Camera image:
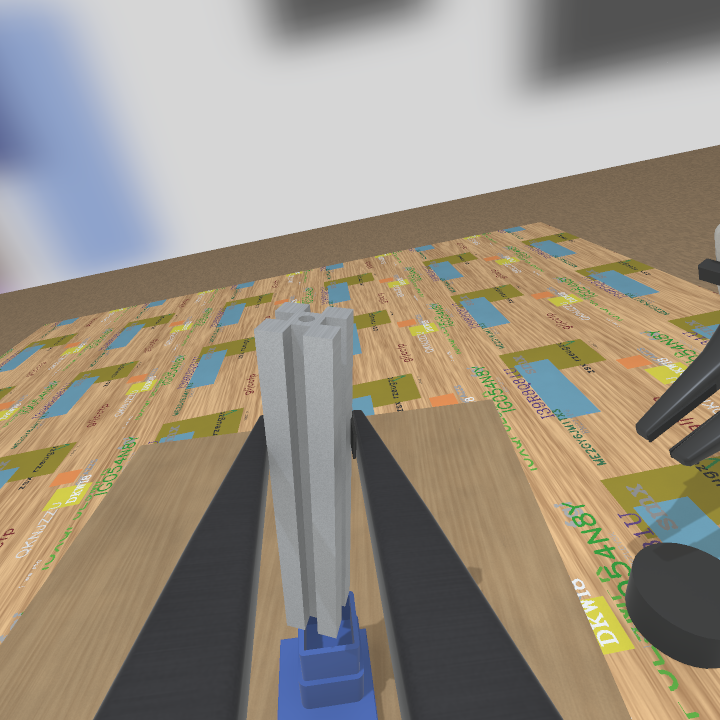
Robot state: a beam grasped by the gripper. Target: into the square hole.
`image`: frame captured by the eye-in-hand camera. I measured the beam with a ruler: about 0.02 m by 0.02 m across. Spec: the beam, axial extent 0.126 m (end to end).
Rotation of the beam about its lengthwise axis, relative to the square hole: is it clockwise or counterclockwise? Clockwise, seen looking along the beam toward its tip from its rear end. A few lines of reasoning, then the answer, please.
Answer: Across its tip, its midline runs from (296, 600) to (343, 612)
Matched to the square hole, that would run from (294, 609) to (344, 604)
So it's rolled about 21° clockwise
Answer: Clockwise
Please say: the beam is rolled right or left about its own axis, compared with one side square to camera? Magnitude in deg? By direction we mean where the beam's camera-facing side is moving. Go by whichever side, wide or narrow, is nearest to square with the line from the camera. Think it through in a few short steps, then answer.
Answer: Across its tip, its midline runs from (296, 600) to (343, 612)
Square to the camera, that would run from (294, 609) to (344, 603)
So it's rolled about 21° left
Answer: Left, 21°
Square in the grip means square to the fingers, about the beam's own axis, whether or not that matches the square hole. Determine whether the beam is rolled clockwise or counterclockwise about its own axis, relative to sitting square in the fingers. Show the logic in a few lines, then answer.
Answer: Across its tip, its midline runs from (296, 600) to (343, 612)
Square in the fingers, that would run from (294, 609) to (344, 604)
So it's rolled about 21° clockwise
Answer: Clockwise
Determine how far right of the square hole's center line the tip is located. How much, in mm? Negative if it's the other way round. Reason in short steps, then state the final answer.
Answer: Tip at (319, 606), square hole at (328, 621)
Gap along the axis ≈ 26.0 mm
Pushed straight in, it lands at (322, 642)
Its miss has a component of 7.0 px left
Scale that way ≈ 2.28 px/mm
Offset = 7.0 / 2.28 = 3.1 mm
Answer: -3.1
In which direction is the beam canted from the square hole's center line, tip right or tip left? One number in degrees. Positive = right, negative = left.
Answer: -1
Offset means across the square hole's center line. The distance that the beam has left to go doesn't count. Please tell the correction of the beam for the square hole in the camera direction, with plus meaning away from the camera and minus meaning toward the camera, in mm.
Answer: +8.5 mm
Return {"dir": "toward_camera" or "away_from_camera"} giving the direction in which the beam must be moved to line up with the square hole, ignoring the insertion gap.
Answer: {"dir": "away_from_camera"}
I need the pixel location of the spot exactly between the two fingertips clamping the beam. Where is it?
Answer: (311, 421)
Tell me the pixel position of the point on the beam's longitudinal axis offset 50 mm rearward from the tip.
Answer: (315, 521)
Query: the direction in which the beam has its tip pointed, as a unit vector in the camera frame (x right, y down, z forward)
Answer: [-0.02, 0.87, 0.48]
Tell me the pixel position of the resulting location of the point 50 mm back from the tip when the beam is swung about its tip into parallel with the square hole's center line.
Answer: (312, 521)
